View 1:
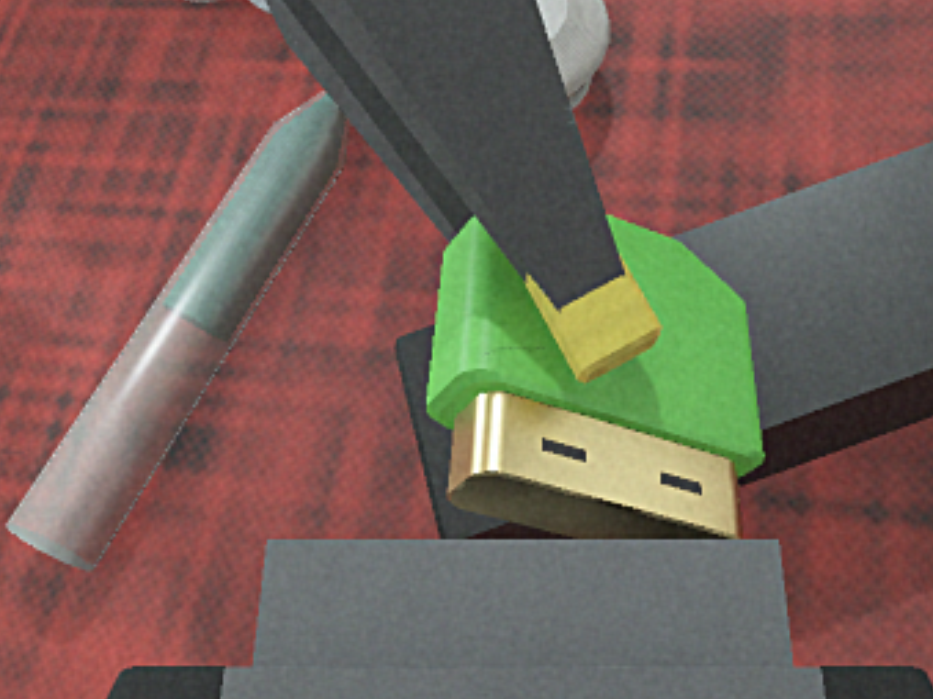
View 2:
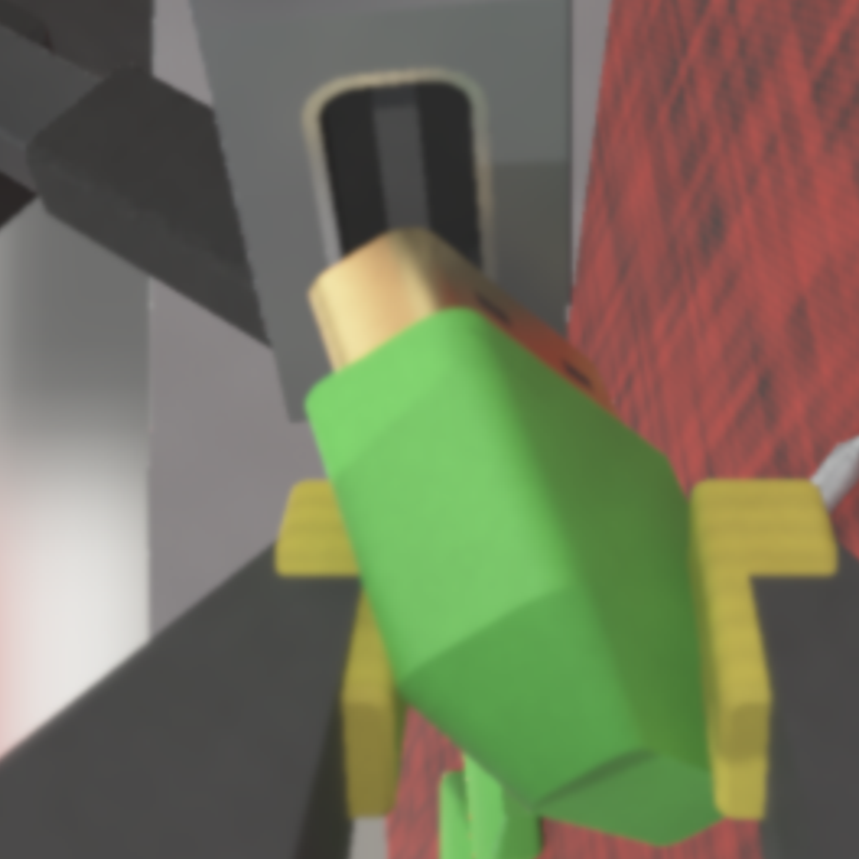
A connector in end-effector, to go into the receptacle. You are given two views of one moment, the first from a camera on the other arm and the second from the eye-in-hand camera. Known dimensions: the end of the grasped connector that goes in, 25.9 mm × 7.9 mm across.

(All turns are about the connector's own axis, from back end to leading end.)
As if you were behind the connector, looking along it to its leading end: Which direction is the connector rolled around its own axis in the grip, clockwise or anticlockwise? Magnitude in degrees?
anticlockwise, 27°
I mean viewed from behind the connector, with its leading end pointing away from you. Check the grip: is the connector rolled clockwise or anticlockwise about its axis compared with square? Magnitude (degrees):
anticlockwise, 27°
